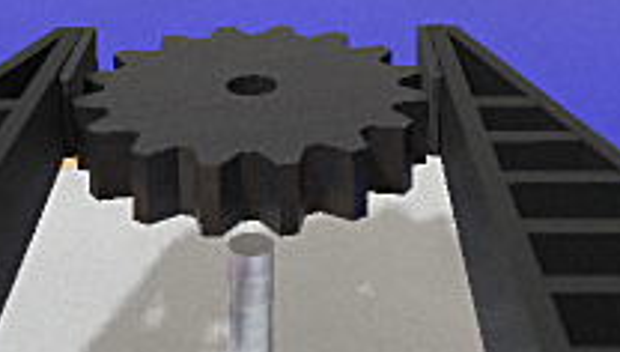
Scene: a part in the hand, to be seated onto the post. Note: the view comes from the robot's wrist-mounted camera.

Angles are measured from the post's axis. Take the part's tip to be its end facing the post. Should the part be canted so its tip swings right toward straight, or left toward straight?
Left
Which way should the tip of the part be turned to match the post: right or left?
Left
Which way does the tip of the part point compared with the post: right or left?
Right
